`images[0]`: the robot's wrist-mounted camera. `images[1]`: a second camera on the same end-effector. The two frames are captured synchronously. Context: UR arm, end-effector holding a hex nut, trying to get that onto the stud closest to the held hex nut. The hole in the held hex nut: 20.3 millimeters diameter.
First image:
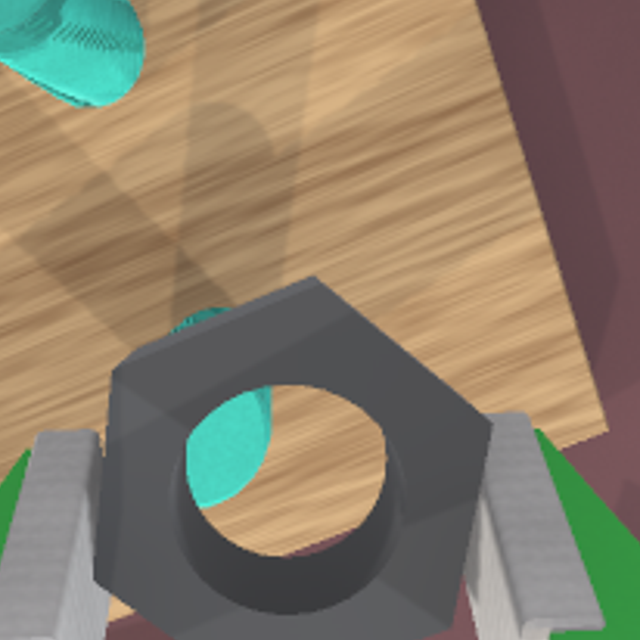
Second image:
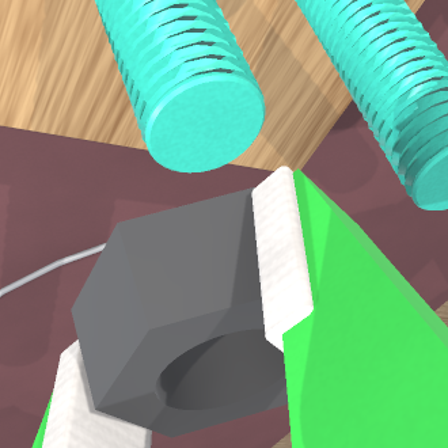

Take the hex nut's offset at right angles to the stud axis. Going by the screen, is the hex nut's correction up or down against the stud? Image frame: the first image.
The correction is down on the screen.

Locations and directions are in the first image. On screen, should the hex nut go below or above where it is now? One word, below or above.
below

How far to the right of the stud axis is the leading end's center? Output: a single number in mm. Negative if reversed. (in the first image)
11.4

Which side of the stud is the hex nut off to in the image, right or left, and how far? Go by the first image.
Right, 11.4 mm
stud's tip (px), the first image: (188, 431)
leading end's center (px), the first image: (285, 461)
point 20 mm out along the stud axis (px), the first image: (173, 468)
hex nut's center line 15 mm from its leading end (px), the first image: (287, 498)
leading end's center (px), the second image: (193, 274)
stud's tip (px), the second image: (207, 129)
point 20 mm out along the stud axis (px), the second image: (248, 226)
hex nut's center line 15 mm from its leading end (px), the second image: (223, 360)
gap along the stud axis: 20.2 mm
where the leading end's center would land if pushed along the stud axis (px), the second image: (158, 177)
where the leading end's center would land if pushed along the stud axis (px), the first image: (284, 425)
